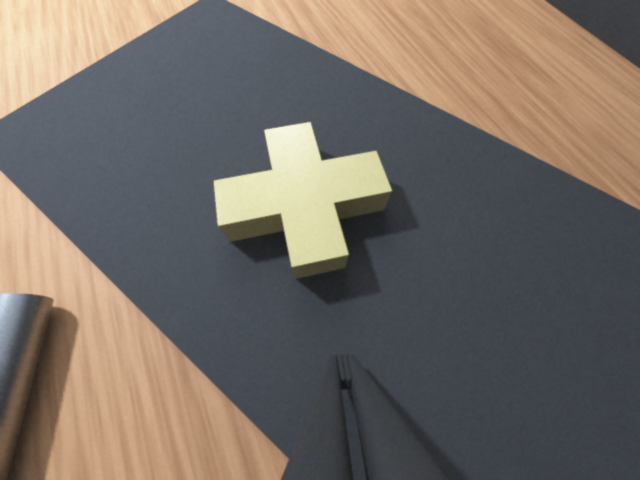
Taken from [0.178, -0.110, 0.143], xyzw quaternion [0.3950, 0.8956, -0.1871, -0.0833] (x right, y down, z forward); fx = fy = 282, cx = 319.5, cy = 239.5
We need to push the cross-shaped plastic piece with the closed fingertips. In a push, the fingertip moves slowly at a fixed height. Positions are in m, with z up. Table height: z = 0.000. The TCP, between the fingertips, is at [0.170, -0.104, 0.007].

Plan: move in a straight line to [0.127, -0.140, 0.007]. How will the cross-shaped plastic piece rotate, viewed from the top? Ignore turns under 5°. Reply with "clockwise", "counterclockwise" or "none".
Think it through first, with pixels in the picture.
The push goes from [341, 358] to [343, 242].
In the picture, it goes mostly up.
The center of mass is at [303, 196].
The push's line passes right of the center of mass.
Pushing up, right of the center of mass, turns it counterclockwise.
Answer: counterclockwise

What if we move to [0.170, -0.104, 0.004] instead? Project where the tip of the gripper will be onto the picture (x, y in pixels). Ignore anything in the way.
[341, 359]

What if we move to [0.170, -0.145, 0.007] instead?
[277, 297]
